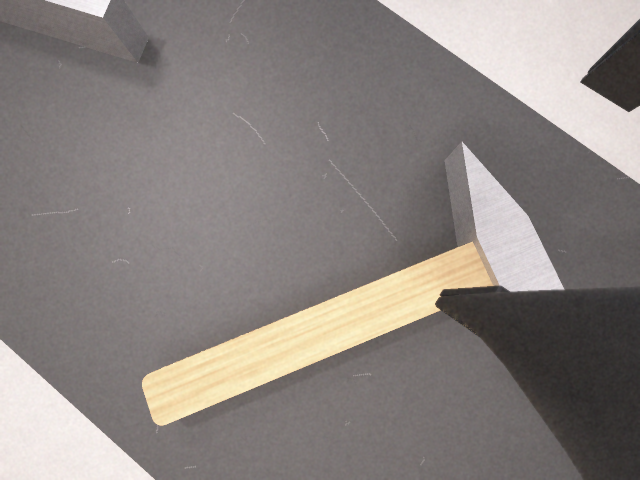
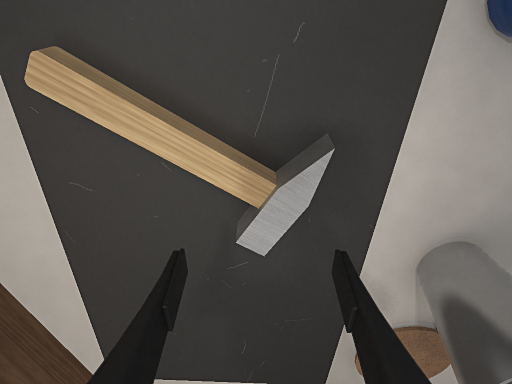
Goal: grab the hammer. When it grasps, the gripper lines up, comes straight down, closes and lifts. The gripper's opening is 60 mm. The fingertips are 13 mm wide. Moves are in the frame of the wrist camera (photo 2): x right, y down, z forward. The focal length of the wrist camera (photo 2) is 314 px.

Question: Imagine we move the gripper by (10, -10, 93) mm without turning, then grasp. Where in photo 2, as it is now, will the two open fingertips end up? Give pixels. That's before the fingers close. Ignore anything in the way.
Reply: (229, 216) and (314, 217)

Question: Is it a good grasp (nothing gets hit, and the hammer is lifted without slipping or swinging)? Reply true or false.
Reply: true

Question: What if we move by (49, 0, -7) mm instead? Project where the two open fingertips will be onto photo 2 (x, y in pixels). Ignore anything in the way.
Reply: (309, 264) and (465, 265)

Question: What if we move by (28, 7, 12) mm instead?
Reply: (255, 270) and (389, 271)

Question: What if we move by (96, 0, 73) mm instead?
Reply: (361, 235) and (455, 236)

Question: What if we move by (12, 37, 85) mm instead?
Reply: (231, 287) and (319, 287)

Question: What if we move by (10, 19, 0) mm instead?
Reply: (209, 305) and (356, 306)

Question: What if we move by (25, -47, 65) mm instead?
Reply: (250, 161) and (348, 161)
